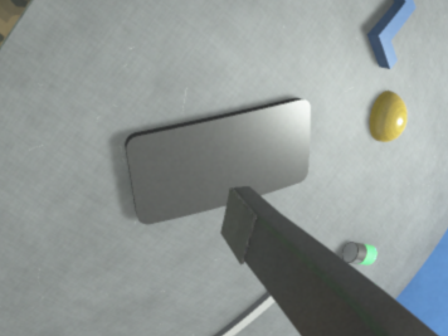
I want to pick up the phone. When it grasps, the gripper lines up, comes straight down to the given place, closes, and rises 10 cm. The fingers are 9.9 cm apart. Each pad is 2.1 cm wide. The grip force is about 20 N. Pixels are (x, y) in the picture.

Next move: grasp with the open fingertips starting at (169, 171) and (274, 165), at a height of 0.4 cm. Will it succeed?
No.
